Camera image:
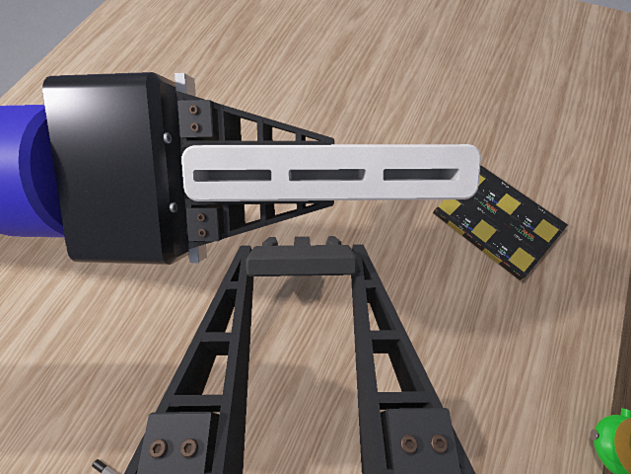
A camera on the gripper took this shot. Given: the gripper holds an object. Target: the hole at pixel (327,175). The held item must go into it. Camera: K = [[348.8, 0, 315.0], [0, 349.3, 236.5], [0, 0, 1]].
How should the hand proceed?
Shift the object 12 mm to the right and 31 mm toward the top of the picture. Then guide it straight in.
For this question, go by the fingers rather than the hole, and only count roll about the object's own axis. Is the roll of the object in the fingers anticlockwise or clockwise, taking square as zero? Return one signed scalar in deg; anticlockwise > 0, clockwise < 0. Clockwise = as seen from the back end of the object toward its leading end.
0
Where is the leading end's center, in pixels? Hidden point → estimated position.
[302, 241]
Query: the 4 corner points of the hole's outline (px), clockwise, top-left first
[288, 169], [366, 168], [366, 180], [288, 181]
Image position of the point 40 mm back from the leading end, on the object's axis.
[301, 263]
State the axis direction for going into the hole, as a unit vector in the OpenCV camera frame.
[-0.02, -0.20, 0.98]
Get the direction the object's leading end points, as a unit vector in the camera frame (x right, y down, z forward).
[-0.04, -0.19, 0.98]
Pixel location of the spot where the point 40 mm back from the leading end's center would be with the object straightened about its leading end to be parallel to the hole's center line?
[300, 264]
